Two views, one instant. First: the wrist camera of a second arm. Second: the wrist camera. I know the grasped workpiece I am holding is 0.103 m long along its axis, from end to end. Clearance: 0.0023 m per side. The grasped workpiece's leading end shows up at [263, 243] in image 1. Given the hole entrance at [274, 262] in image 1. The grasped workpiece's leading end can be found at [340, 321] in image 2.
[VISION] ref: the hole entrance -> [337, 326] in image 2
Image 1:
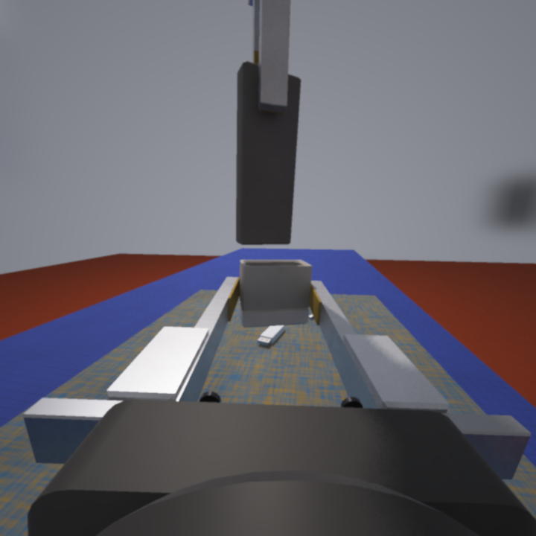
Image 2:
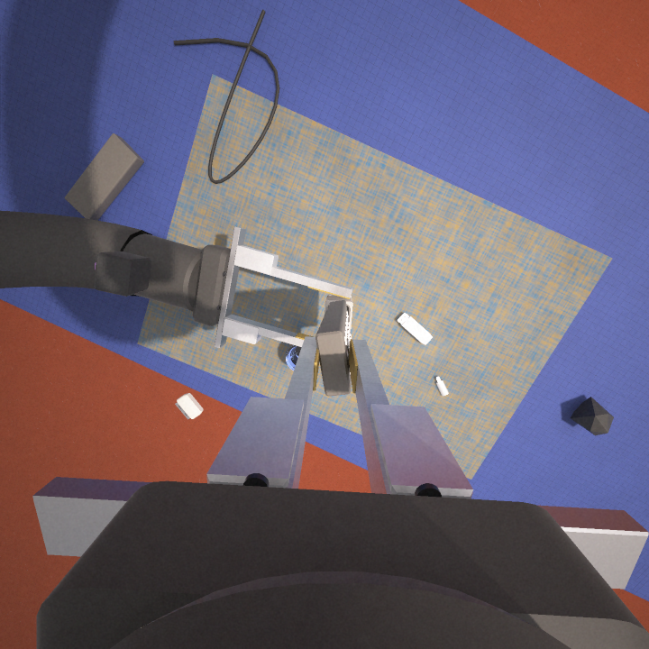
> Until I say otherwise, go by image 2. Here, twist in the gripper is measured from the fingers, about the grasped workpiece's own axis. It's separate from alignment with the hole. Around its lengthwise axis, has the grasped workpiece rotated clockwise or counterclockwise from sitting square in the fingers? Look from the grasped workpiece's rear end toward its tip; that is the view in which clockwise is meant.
Counterclockwise

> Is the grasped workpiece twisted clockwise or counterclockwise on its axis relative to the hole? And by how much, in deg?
Counterclockwise, 12 degrees

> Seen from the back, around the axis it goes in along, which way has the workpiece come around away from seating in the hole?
Counterclockwise

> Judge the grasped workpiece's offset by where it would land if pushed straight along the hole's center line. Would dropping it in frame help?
Yes
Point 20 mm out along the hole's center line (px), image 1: [275, 234]
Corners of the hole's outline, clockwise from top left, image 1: [244, 260], [298, 260], [307, 265], [247, 265]
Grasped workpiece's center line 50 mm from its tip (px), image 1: [266, 167]
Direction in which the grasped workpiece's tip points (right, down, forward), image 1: [-0.04, 0.97, 0.24]
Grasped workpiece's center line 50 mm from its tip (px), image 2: [337, 337]
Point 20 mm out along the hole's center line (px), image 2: [337, 332]
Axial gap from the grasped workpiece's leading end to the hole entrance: 13 mm
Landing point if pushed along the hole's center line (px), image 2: [340, 317]
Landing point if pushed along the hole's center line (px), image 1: [263, 262]
